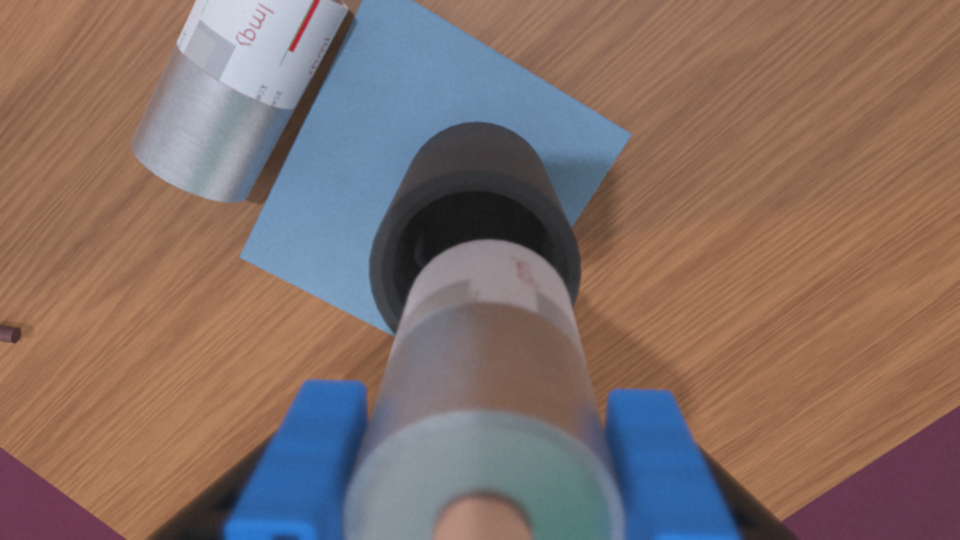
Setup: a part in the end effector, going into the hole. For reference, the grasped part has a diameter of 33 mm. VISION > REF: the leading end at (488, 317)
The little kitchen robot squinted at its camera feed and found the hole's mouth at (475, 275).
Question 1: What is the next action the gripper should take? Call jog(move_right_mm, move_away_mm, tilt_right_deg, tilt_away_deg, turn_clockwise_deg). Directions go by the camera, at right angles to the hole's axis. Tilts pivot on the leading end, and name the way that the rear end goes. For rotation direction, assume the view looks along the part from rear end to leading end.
jog(-2.8, -6.5, 1, 0, 0)
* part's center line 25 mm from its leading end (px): (487, 380)
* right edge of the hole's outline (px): (558, 274)
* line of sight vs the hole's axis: 20.5 degrees
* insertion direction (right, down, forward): [0.00, -0.35, 0.94]
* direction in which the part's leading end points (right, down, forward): [0.02, -0.35, 0.94]
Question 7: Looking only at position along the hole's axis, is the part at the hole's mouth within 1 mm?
no
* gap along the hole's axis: 7.2 mm
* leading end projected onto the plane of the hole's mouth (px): (488, 303)
